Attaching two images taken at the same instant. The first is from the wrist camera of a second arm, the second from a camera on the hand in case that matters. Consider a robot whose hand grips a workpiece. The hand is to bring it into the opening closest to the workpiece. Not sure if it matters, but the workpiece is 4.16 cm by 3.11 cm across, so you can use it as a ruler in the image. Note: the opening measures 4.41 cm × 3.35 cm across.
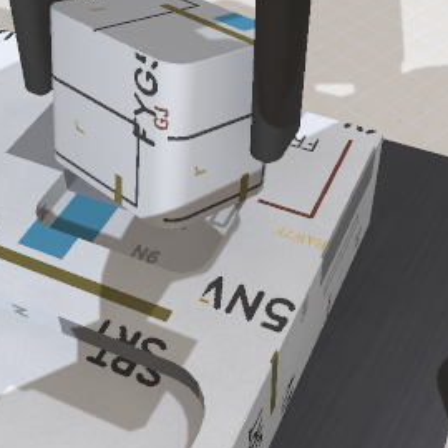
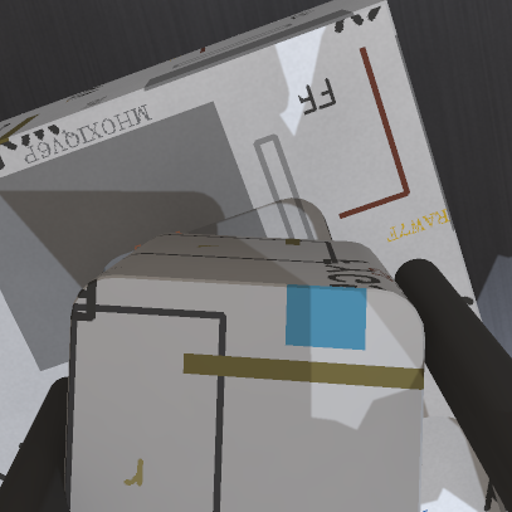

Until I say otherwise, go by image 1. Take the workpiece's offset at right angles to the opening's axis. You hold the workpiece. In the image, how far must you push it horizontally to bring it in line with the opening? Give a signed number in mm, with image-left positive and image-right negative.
+3.8 mm

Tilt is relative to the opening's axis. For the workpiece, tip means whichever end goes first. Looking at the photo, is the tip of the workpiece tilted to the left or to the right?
To the left.

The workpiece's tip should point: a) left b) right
b

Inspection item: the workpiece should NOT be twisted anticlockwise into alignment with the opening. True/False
False

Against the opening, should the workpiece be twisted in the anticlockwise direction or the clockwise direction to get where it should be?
anticlockwise

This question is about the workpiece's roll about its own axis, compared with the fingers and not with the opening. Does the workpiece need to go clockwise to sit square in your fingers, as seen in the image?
No

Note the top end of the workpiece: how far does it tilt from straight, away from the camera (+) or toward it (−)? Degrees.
14°

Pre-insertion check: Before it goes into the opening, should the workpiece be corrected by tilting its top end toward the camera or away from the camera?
Its top end should be tilted 14° toward the camera.

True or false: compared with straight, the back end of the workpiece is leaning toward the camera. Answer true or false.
false

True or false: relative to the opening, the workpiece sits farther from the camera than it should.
False

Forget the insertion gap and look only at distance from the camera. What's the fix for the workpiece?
Move it away from the camera.

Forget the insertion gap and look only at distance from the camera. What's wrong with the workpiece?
Too close to the camera.
